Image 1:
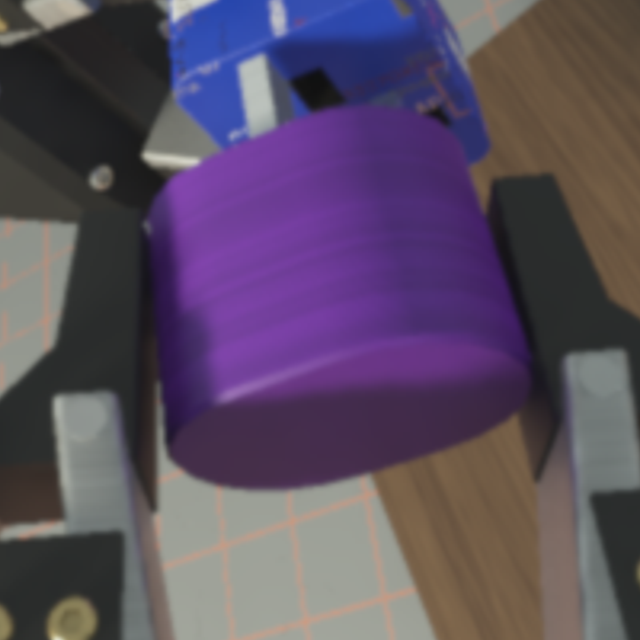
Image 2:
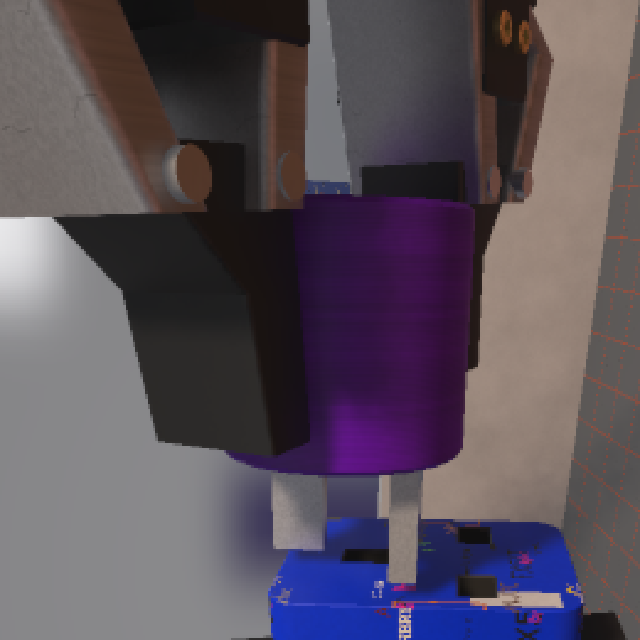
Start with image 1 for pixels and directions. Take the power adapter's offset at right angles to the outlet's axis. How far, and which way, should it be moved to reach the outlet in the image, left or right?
7 mm right

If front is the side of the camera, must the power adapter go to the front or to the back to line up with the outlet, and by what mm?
To the back, 9 mm.

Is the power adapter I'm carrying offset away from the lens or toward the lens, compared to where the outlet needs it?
It's offset toward the lens.

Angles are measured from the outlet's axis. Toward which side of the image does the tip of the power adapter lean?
Left
